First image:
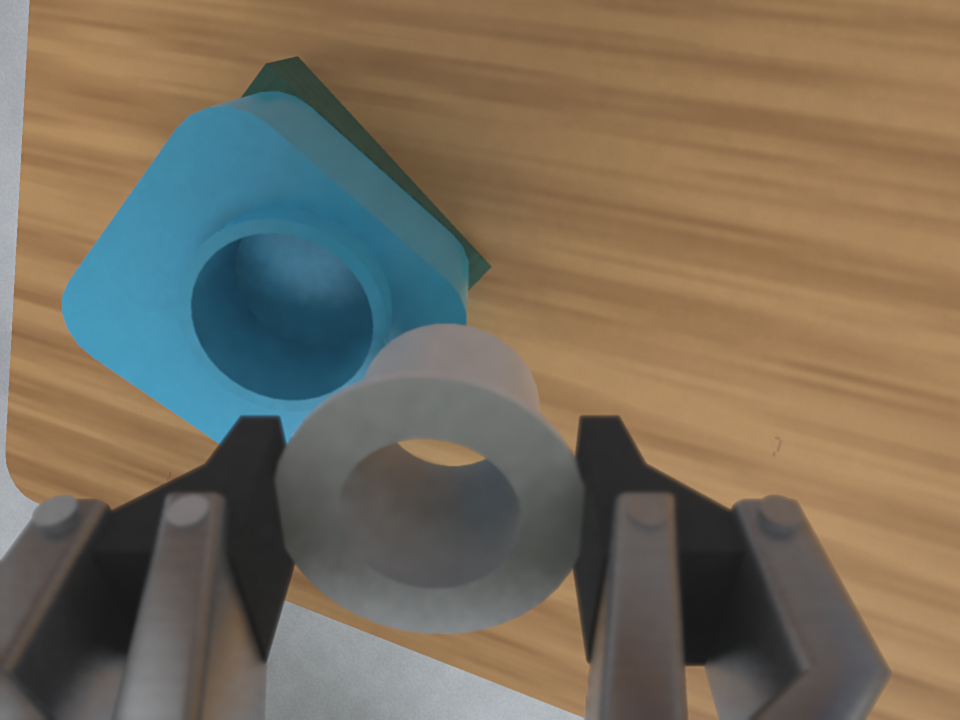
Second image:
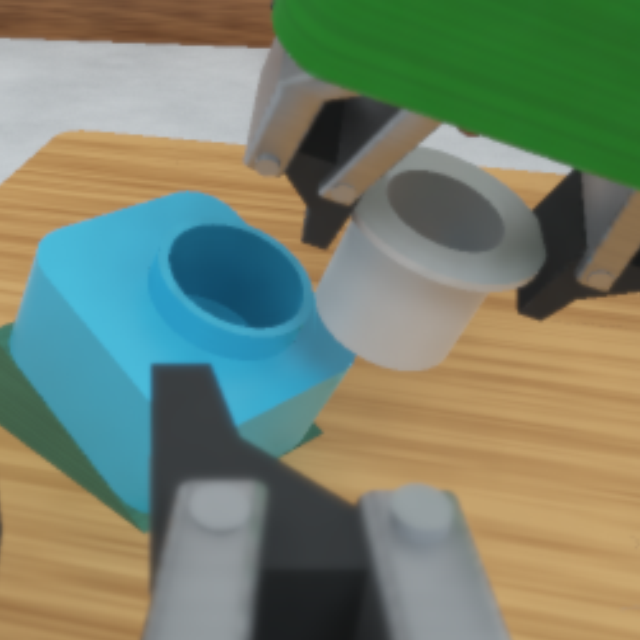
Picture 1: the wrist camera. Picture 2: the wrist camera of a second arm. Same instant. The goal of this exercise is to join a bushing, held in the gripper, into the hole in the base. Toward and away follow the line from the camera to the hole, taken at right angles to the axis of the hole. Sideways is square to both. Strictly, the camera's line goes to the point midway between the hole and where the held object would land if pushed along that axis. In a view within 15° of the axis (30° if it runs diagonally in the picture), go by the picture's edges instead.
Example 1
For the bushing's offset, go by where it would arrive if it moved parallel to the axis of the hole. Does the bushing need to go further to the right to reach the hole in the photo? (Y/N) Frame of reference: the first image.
N

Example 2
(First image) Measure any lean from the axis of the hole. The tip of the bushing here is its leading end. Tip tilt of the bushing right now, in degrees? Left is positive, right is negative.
-3°

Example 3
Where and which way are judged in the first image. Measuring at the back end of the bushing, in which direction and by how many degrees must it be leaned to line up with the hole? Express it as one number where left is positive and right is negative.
-3°
